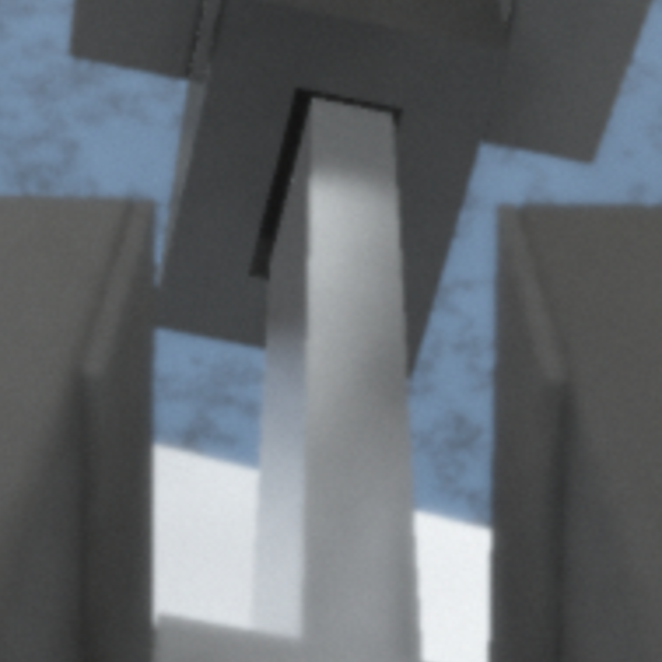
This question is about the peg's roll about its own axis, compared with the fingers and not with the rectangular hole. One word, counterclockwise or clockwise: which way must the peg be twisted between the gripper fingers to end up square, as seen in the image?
counterclockwise

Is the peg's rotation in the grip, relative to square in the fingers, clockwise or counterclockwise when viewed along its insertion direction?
Clockwise
